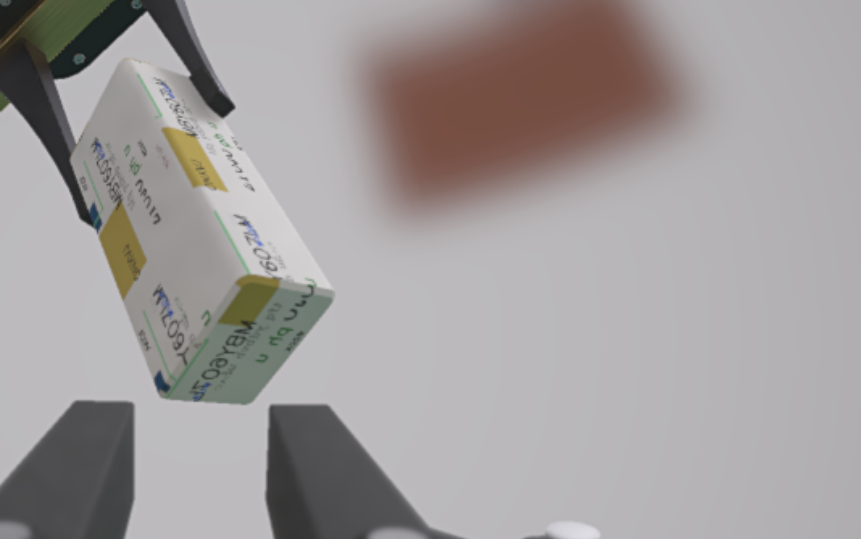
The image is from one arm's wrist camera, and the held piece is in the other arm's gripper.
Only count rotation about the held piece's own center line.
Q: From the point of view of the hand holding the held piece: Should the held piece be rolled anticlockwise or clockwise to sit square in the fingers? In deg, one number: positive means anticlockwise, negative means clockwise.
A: 21.1
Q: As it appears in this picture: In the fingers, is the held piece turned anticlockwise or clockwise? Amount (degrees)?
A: 21.1° anticlockwise
